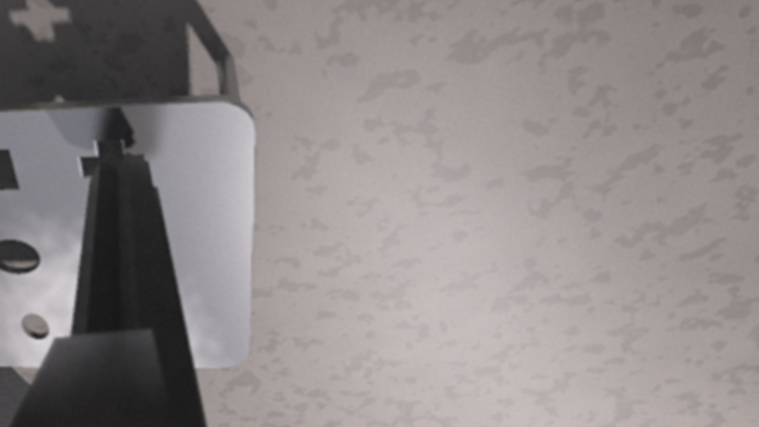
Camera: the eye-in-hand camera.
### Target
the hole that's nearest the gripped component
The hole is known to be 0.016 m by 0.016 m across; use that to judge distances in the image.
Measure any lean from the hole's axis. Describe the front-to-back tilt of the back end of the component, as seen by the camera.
Leaning toward the camera
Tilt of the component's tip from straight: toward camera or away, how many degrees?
Away, 25°
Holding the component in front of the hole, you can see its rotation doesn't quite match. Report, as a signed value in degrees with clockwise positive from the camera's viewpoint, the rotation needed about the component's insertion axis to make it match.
-31 degrees
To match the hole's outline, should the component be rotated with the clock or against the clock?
against
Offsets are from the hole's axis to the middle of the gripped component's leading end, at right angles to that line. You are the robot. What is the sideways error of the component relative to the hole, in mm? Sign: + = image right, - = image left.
+3.2 mm
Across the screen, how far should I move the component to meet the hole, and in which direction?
3.2 mm to the left
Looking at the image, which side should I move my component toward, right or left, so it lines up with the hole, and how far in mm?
Left, 3.2 mm
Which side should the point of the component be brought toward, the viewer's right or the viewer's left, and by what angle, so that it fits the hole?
The viewer's right, 2°
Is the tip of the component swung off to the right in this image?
No.
